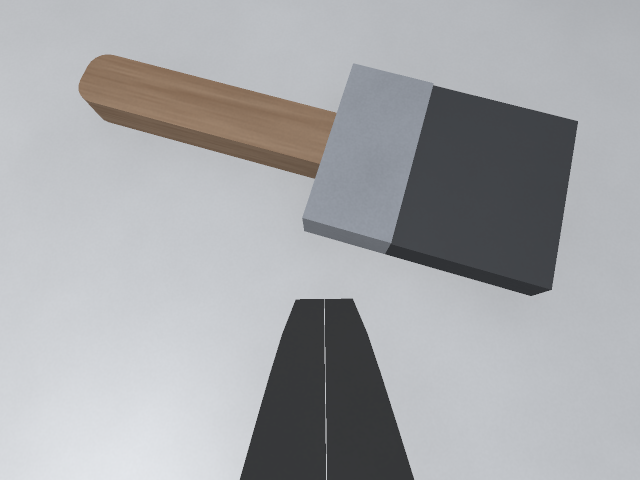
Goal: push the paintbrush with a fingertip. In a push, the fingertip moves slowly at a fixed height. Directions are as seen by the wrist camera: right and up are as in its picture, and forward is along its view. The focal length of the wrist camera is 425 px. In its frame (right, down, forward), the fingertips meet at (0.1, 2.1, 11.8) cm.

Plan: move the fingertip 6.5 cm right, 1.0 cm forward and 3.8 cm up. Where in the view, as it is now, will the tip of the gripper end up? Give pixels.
(538, 184)

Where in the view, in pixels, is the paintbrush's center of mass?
(358, 155)

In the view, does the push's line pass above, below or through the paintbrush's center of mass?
Below it

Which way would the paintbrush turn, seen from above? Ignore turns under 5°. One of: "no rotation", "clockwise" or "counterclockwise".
counterclockwise
